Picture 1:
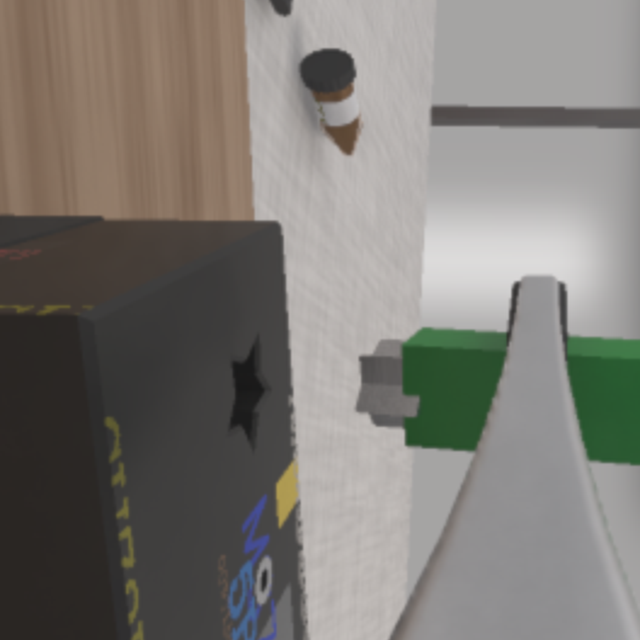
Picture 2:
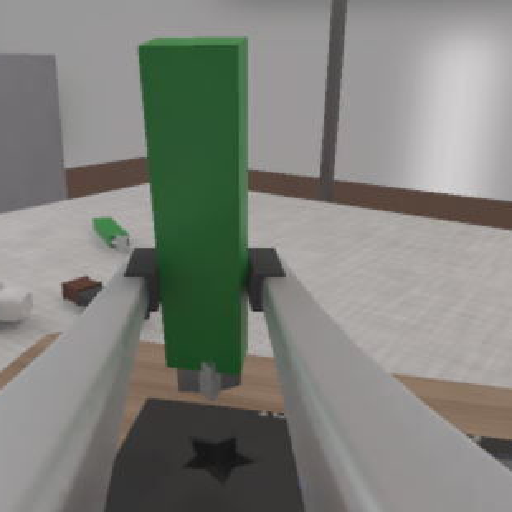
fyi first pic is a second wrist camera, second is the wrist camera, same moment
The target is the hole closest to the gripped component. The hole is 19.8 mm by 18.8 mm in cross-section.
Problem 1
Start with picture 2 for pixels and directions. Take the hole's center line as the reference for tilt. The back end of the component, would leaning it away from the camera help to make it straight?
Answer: Yes
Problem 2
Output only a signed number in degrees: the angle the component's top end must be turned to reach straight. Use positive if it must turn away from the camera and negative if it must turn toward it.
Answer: 9
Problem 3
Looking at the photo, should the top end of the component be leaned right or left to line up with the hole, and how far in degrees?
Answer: Right, 2°
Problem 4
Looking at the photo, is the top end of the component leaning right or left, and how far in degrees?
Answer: Left, 2°
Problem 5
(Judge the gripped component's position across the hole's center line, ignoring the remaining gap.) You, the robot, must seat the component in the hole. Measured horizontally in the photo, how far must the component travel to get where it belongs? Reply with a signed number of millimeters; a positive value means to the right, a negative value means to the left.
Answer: +2.3 mm
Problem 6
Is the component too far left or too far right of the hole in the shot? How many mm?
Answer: Left, 2.3 mm
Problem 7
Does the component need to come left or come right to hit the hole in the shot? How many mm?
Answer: Right, 2.3 mm
